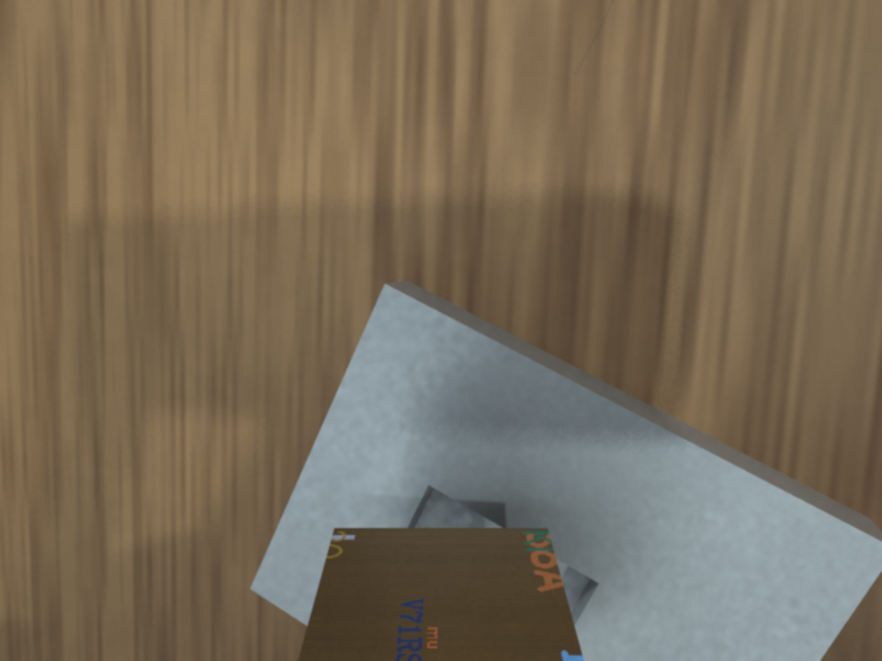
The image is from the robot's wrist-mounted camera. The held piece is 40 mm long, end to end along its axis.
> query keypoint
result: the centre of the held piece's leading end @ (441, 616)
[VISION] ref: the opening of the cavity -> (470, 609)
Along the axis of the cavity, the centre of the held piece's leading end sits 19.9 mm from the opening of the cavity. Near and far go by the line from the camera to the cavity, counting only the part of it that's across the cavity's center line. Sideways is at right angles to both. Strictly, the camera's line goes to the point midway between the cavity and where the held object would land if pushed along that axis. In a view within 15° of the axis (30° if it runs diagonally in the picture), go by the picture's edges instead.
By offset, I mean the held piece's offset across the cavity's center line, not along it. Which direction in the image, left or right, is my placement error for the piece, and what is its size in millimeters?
Left, 4.5 mm
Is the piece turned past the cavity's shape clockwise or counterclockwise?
counterclockwise
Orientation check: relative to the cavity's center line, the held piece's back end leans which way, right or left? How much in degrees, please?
Right, 18 degrees
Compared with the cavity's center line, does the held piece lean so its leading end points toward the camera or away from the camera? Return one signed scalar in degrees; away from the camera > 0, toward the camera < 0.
-2
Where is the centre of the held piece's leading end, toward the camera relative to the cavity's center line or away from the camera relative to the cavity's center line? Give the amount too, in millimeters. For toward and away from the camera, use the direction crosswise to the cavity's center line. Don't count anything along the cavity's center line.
Toward, 7.6 mm
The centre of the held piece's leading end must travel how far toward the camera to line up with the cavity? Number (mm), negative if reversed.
-7.6
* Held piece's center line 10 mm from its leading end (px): (441, 655)
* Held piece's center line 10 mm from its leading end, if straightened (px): (424, 645)
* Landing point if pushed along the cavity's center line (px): (466, 569)
